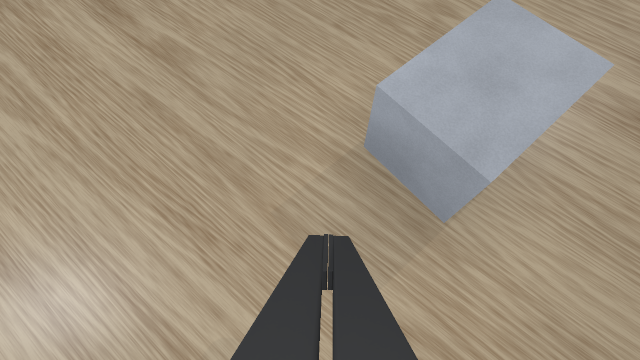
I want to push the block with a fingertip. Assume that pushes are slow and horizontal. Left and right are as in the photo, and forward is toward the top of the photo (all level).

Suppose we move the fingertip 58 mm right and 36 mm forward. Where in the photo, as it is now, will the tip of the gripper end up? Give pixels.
(475, 152)

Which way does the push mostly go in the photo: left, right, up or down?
right

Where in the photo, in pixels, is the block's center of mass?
(471, 111)

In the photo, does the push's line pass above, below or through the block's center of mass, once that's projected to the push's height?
Below it

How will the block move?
It slides, and turns counterclockwise by about 15° (seen from above).
